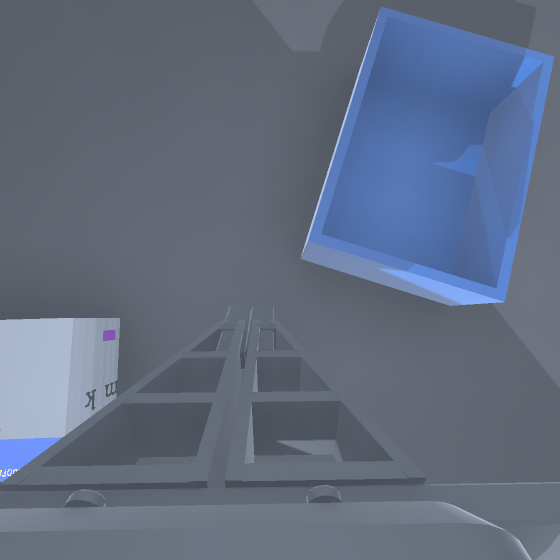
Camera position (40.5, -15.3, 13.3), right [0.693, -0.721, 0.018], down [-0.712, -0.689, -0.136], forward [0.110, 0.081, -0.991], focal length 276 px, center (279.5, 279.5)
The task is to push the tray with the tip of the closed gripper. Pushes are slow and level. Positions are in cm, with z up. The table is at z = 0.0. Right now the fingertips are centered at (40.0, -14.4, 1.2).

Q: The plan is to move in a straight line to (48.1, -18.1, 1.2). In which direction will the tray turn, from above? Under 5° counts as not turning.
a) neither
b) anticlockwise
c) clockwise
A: b

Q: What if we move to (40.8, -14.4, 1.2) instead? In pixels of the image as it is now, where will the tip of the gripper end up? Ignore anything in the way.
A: (265, 299)

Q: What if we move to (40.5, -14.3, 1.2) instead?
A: (258, 302)

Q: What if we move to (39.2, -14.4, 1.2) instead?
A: (239, 325)
